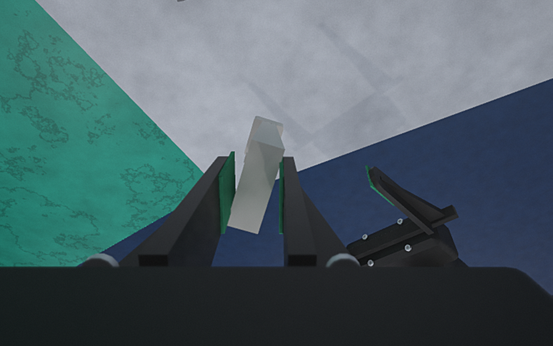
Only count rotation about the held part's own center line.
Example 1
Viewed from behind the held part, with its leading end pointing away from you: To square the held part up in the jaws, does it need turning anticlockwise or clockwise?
anticlockwise
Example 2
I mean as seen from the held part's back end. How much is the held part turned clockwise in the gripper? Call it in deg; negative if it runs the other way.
+17
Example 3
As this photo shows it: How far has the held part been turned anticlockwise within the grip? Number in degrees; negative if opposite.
-17
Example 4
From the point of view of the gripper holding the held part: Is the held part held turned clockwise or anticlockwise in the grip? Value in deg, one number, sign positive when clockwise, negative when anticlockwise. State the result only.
+17
